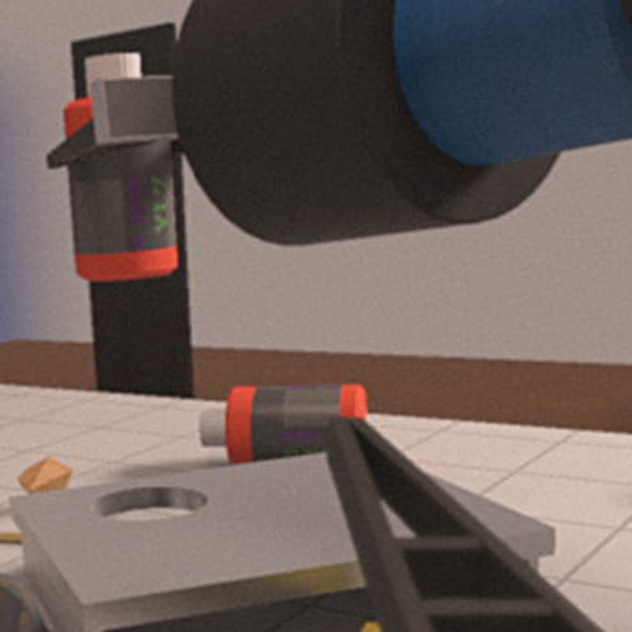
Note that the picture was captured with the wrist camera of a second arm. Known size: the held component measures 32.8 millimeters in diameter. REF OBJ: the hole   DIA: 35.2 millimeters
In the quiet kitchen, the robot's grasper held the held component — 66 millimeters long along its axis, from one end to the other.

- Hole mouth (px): (149, 502)
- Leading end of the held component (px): (126, 275)
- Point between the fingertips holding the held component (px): (99, 158)
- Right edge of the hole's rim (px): (207, 498)
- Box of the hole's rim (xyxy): [91, 486, 207, 520]
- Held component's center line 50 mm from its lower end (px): (115, 112)
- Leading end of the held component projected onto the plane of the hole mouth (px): (138, 466)

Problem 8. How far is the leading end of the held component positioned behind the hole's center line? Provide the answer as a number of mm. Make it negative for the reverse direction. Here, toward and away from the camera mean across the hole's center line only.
+44.6

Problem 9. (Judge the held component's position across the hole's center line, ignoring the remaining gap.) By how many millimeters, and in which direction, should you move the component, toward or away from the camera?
44.6 mm toward the camera

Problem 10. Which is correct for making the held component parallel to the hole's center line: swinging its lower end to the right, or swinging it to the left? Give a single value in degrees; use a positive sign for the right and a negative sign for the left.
0.0

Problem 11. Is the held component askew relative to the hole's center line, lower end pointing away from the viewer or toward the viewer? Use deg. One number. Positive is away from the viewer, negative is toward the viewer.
0.0
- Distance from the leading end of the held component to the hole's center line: 44.6 mm
